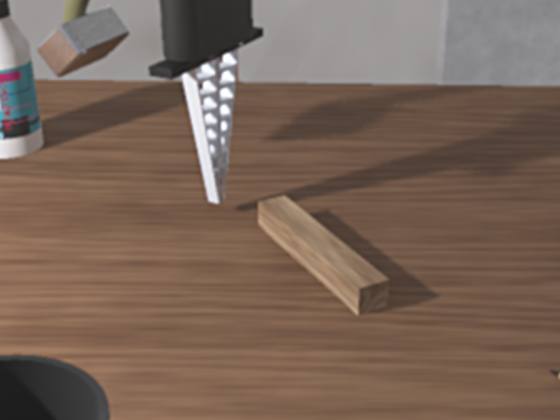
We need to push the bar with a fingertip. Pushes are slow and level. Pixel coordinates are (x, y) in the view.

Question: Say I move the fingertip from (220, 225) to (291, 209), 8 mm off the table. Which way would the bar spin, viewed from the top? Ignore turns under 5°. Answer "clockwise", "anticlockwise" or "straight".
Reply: clockwise
